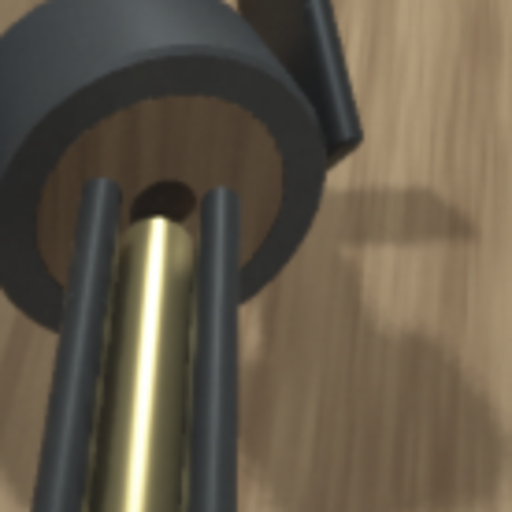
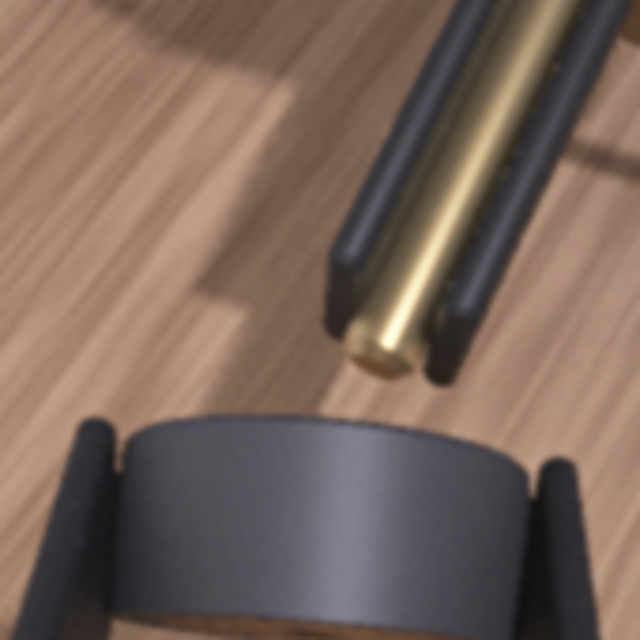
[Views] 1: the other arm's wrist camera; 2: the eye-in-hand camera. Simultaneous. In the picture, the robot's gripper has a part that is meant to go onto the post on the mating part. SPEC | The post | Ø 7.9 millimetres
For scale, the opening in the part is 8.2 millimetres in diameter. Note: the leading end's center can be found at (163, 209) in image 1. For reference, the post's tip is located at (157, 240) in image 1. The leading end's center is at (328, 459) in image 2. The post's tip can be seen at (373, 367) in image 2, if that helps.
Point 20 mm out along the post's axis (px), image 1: (167, 132)
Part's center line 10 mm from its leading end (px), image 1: (137, 163)
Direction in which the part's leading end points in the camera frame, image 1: [0.33, 0.58, -0.74]
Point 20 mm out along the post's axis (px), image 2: (288, 541)
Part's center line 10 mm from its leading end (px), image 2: (320, 556)
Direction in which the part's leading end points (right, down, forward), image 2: [0.08, -0.99, 0.14]
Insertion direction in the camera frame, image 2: [0.42, -0.88, 0.21]
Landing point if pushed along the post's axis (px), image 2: (368, 377)
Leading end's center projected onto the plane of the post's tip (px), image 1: (158, 265)
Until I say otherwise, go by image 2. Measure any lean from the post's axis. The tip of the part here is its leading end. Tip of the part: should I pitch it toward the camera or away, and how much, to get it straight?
Away, 2°
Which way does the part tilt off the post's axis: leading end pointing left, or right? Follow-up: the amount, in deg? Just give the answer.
Left, 21 degrees
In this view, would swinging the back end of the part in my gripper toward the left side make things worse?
No
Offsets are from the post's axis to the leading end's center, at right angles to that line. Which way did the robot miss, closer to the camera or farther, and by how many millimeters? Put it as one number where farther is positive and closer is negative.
+4 mm
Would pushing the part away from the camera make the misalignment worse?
Yes
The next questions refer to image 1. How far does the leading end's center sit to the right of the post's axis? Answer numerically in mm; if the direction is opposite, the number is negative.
0
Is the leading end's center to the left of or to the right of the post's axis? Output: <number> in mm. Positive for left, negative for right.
0
